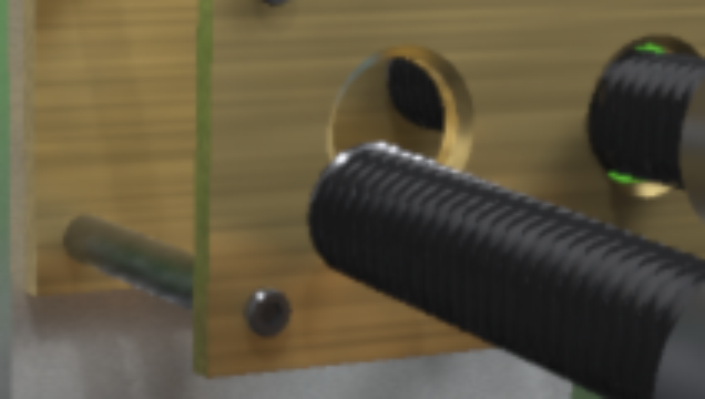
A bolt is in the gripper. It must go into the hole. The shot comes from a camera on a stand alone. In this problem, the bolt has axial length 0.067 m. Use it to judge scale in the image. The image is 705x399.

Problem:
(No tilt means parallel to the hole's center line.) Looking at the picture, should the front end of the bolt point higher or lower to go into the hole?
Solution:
lower
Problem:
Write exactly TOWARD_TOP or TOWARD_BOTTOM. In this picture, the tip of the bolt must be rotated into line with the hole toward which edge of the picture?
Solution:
TOWARD_BOTTOM
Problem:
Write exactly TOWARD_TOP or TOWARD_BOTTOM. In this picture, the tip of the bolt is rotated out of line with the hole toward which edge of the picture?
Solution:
TOWARD_TOP
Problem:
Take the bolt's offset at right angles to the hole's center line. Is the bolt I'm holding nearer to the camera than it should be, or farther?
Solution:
It's nearer than it should be.
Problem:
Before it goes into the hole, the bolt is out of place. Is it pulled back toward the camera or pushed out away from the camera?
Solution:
Pulled back
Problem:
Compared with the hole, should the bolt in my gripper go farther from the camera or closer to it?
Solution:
It should go farther from the camera.
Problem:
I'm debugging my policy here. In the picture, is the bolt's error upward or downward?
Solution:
Downward
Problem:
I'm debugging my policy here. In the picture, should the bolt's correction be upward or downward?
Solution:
Upward
